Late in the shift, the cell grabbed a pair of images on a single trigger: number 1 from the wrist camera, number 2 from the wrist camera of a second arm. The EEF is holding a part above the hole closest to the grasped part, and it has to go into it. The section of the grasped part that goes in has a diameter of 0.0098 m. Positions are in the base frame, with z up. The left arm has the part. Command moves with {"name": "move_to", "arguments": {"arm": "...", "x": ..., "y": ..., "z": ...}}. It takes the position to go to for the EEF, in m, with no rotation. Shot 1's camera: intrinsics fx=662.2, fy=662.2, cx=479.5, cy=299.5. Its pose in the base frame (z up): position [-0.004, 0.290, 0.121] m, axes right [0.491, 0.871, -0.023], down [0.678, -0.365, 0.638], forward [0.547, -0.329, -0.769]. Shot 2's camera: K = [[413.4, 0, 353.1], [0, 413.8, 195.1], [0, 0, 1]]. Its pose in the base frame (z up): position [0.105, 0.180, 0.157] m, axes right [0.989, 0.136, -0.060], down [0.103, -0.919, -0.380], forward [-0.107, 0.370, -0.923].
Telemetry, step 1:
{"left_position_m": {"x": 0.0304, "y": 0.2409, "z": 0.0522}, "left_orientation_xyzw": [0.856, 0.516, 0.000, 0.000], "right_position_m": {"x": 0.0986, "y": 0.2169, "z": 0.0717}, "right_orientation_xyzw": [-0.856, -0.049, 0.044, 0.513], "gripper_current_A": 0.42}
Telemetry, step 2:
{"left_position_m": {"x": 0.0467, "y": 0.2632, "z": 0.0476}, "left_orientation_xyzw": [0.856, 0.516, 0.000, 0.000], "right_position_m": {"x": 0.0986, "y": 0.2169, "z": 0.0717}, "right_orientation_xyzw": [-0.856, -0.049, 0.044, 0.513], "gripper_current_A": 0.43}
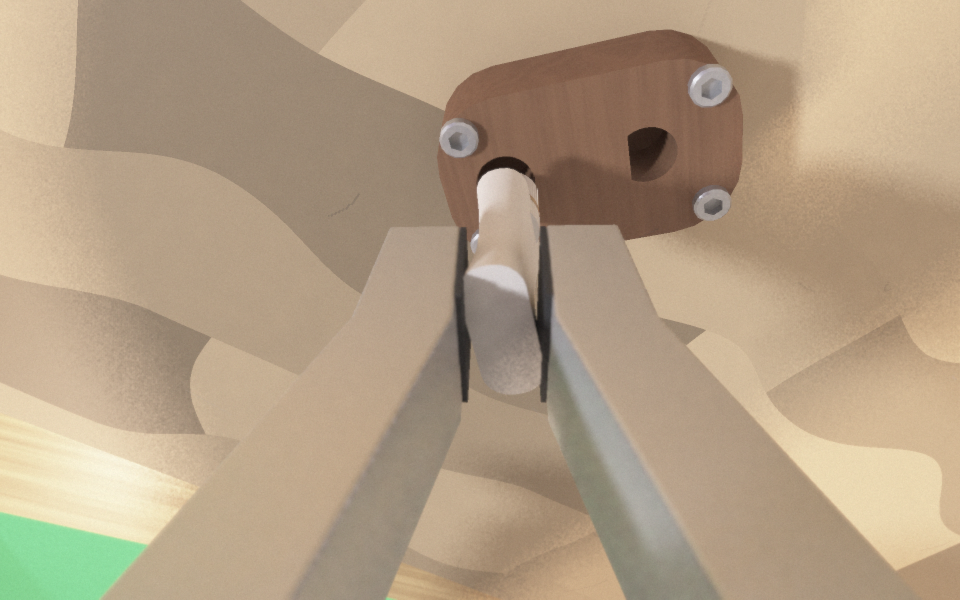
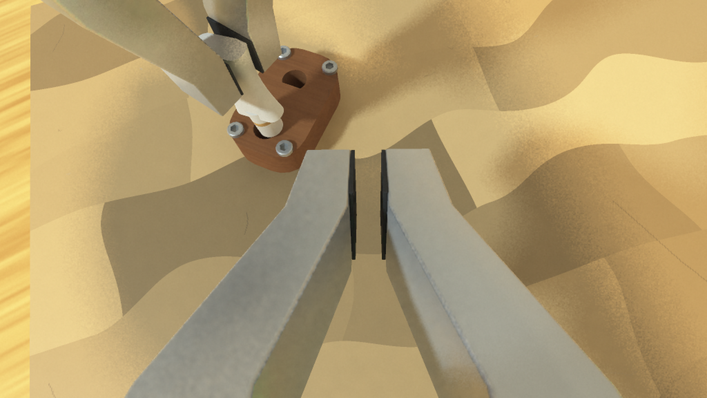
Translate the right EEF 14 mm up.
{"name": "move_to", "arguments": {"arm": "right", "x": 0.0986, "y": 0.2169, "z": 0.0857}}
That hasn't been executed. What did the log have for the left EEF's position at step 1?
{"x": 0.0304, "y": 0.2409, "z": 0.0522}
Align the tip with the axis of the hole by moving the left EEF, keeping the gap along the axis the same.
{"name": "move_to", "arguments": {"arm": "left", "x": 0.0441, "y": 0.2633, "z": 0.0476}}
